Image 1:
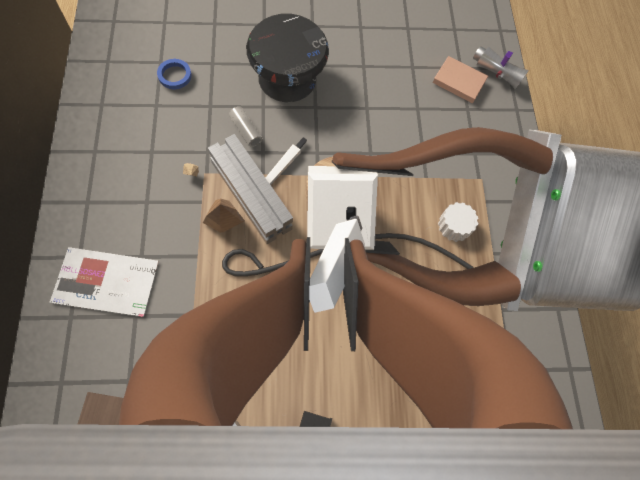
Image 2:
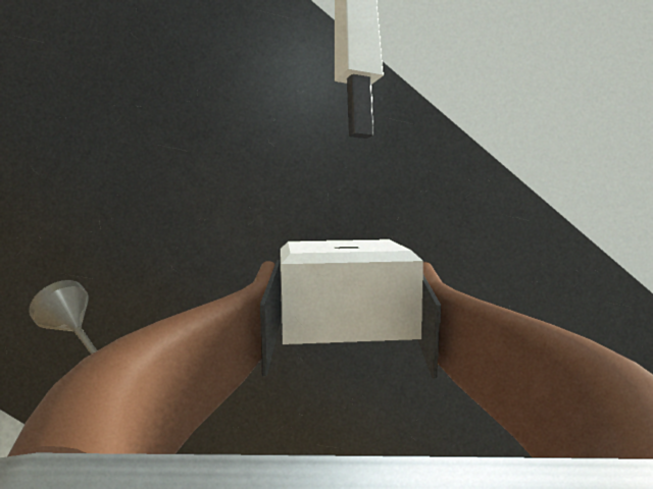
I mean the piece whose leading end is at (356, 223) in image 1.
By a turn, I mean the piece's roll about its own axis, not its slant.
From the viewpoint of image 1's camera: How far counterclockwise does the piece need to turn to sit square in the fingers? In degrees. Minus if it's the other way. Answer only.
-20

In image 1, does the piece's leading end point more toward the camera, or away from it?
Away
